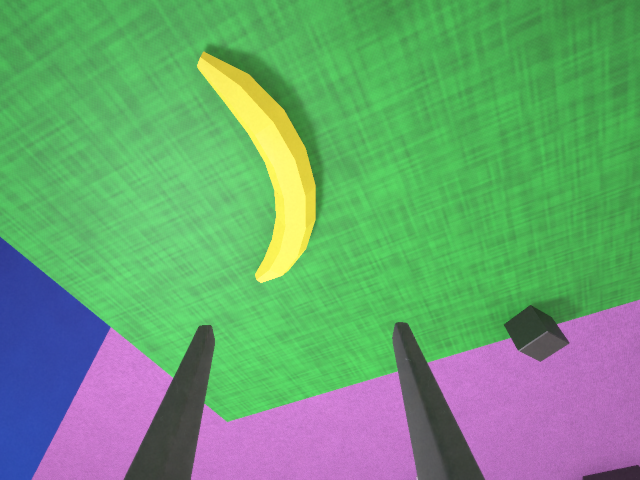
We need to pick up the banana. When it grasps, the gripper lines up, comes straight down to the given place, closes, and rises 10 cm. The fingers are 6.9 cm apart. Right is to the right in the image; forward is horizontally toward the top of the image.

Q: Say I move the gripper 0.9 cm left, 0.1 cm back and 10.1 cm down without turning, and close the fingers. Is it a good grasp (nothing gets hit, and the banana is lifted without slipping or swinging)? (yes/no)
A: no

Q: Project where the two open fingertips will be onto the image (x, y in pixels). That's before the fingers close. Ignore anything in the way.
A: [230, 200] and [346, 200]

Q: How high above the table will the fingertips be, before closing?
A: 2.7 cm

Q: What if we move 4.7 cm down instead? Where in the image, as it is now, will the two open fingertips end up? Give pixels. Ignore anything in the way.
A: [232, 255] and [374, 254]

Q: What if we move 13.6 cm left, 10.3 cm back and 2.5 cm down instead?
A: [16, 422] and [136, 419]
